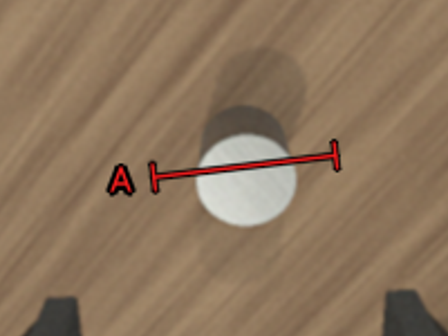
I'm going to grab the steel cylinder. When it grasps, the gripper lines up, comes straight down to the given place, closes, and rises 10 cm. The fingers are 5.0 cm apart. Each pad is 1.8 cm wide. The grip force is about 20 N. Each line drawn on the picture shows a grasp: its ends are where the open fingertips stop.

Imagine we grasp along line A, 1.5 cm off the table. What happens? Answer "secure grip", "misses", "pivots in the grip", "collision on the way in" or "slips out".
secure grip
